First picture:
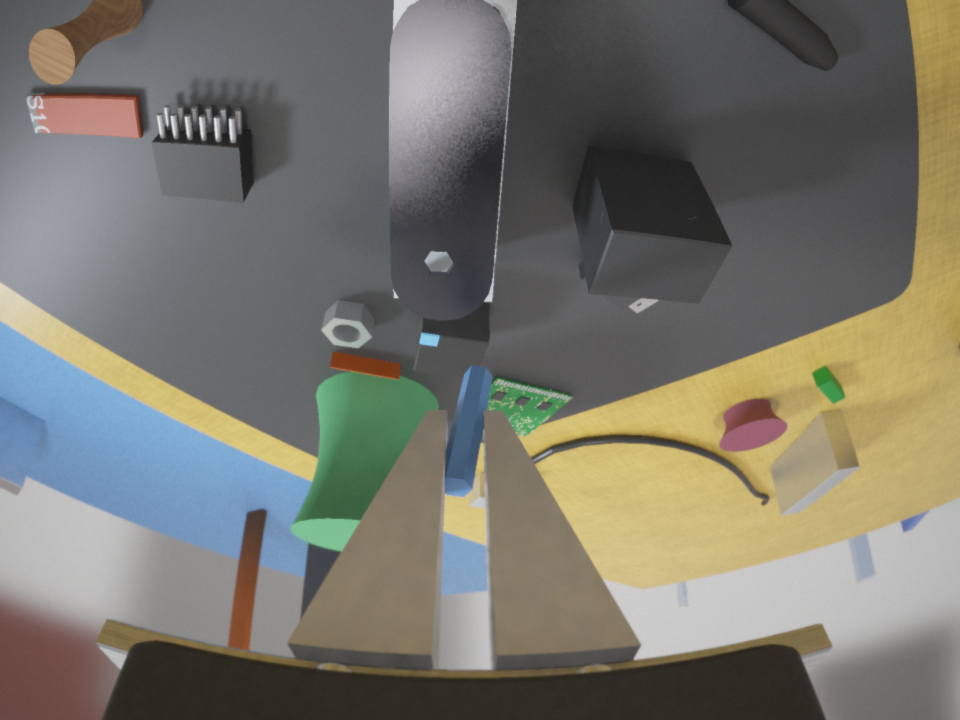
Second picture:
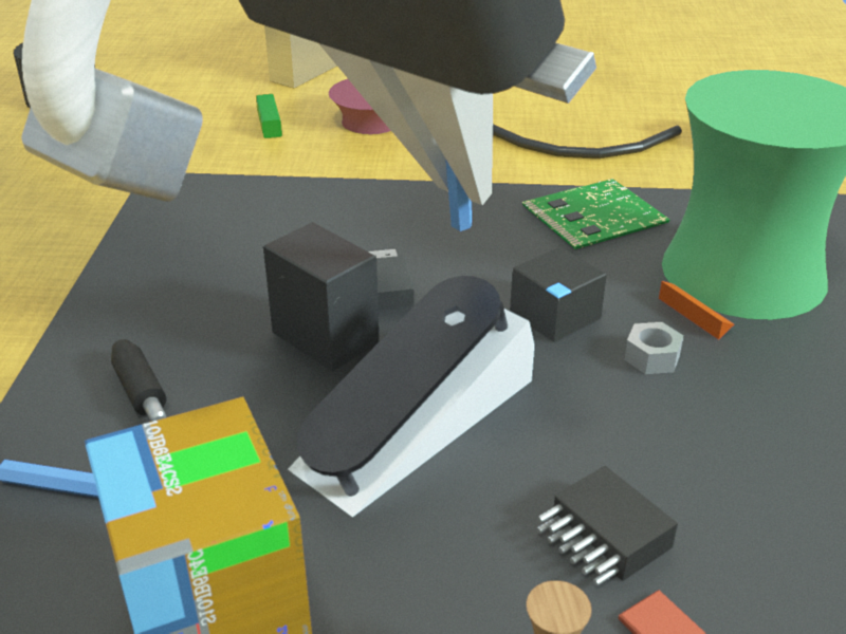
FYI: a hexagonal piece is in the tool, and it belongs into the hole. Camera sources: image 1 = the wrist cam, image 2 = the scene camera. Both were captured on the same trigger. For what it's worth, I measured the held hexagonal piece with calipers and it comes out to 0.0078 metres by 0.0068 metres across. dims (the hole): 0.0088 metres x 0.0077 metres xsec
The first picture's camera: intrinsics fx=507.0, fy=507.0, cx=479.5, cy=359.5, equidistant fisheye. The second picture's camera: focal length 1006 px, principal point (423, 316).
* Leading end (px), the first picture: (478, 375)
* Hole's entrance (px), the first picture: (438, 264)
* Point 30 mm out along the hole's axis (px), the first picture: (431, 322)
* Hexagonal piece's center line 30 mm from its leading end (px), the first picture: (460, 458)
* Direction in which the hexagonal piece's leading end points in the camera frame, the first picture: [0.13, -0.62, 0.77]
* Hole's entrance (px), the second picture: (453, 315)
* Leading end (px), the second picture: (461, 222)
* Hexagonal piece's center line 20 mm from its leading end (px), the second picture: (458, 183)
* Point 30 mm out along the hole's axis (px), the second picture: (435, 258)
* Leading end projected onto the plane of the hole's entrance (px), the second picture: (471, 257)
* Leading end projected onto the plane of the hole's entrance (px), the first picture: (477, 338)
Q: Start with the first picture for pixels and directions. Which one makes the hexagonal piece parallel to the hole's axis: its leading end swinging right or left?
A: Left
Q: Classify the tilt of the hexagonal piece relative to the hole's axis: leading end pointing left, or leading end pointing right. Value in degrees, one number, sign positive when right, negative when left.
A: 9
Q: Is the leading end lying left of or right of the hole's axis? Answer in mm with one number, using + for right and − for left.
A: 12.1
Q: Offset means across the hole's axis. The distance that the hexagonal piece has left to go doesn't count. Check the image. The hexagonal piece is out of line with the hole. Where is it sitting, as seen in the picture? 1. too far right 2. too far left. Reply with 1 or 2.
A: 1
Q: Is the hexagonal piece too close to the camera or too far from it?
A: Too far
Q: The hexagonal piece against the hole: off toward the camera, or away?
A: away
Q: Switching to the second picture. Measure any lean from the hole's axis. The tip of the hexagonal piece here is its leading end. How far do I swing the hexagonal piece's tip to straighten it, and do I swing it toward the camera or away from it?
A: 5°, toward the camera
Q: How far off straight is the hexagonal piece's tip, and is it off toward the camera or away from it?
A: 5°, away from the camera
